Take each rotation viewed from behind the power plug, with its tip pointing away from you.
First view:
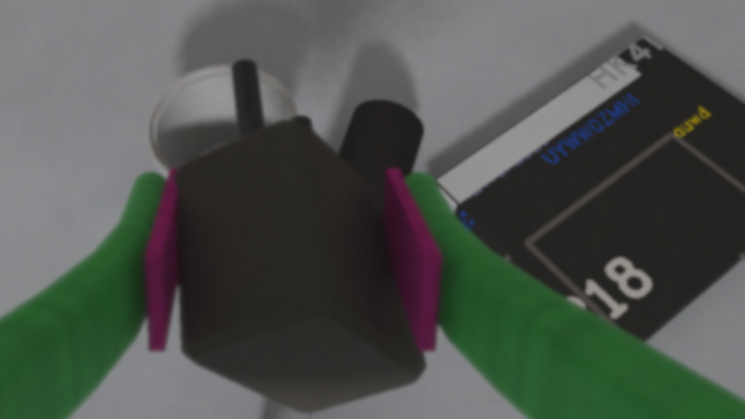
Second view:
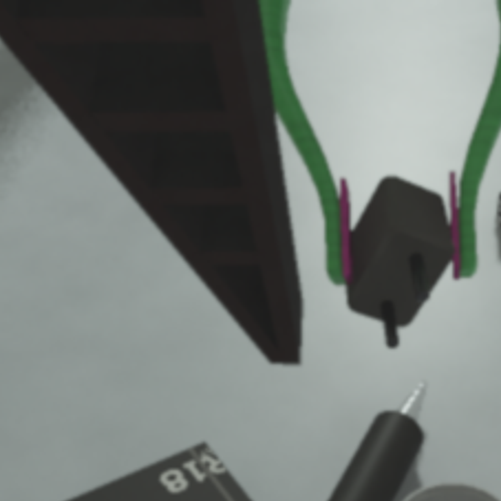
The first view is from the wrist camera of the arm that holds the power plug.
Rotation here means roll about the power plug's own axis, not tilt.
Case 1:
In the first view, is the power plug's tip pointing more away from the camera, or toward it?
away

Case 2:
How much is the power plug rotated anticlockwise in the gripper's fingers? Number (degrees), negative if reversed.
+31

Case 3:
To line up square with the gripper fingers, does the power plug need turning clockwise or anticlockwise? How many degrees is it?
clockwise, 31°

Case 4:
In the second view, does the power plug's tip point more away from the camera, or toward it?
toward
